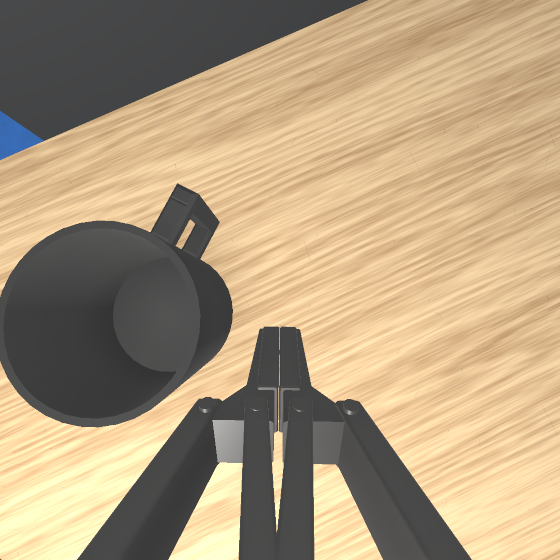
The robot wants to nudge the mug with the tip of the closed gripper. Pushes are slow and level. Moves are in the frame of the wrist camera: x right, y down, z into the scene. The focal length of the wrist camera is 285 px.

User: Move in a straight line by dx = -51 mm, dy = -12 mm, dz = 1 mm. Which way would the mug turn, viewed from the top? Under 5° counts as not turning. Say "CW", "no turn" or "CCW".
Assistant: no turn

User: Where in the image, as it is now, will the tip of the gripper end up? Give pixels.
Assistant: (169, 319)

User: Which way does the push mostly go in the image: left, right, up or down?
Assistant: left

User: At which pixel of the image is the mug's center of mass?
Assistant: (154, 306)

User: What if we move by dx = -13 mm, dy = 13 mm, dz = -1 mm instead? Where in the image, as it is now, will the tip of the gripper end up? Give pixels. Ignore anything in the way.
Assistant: (251, 375)

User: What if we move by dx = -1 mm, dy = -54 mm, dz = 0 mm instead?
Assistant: (277, 228)

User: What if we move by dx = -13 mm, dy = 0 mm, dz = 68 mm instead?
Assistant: (260, 323)

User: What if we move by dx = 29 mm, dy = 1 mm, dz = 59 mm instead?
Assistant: (324, 326)

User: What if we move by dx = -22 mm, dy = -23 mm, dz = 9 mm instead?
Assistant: (233, 295)

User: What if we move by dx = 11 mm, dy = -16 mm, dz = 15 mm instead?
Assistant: (300, 308)

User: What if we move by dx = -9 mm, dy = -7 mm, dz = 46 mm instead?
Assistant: (264, 318)

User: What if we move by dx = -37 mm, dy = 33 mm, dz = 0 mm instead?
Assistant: (198, 418)
